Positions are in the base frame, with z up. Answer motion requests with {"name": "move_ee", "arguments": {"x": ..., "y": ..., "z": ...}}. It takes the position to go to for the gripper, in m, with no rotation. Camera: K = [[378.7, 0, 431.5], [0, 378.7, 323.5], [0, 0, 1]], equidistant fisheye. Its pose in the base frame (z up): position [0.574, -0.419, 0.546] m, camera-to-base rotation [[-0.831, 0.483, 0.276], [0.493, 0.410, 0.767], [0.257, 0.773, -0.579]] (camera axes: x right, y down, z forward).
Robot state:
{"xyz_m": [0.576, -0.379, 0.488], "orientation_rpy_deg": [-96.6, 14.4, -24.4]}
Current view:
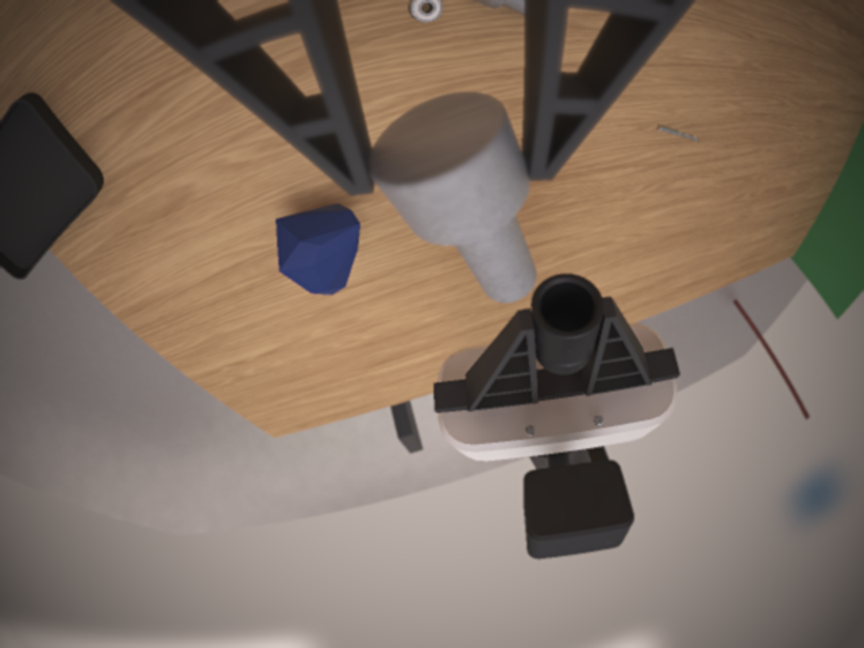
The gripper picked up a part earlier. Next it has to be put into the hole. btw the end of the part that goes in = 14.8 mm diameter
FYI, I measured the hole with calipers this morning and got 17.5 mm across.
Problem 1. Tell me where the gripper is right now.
[0.576, -0.379, 0.488]
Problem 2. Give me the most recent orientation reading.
[-96.6, 14.4, -24.4]
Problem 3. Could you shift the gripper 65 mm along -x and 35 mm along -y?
{"name": "move_ee", "arguments": {"x": 0.511, "y": -0.414, "z": 0.488}}
